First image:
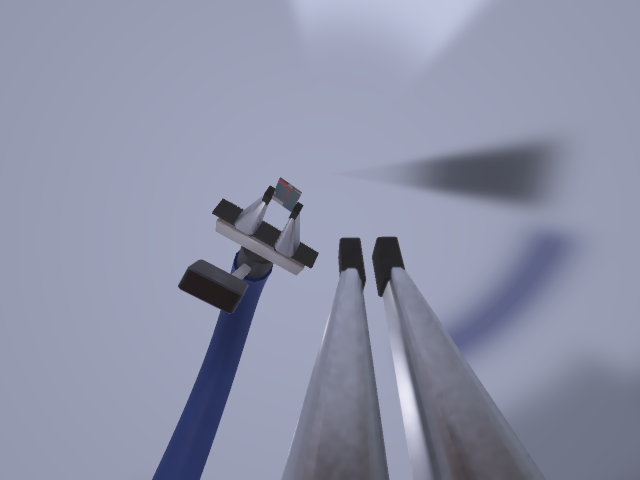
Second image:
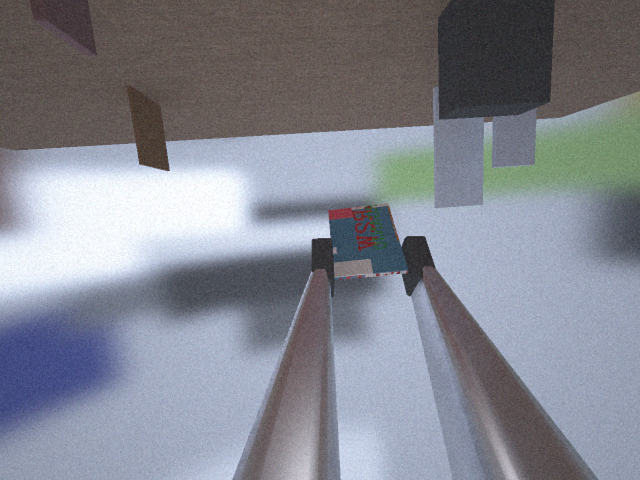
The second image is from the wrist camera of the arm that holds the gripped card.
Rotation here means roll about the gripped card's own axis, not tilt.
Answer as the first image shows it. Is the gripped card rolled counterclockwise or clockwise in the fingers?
clockwise

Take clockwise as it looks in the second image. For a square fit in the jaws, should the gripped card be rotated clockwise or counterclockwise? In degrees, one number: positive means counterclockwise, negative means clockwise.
-6
